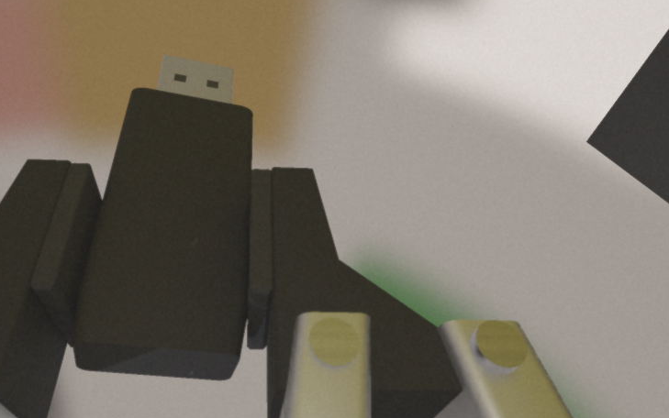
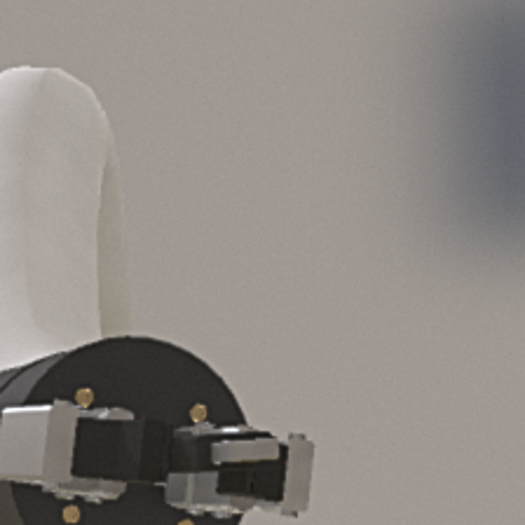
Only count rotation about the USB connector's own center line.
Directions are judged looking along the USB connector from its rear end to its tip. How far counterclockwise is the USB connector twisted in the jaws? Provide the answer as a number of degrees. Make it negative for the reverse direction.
-11

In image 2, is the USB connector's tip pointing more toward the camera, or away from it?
Toward
